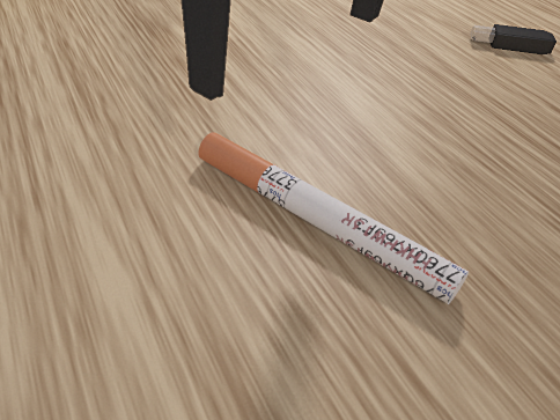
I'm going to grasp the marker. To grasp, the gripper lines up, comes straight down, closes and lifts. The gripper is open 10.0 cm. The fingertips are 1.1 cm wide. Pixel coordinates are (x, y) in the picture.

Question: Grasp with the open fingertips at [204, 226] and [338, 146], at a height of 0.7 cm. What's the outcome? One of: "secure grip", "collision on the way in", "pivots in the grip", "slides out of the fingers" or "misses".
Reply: secure grip
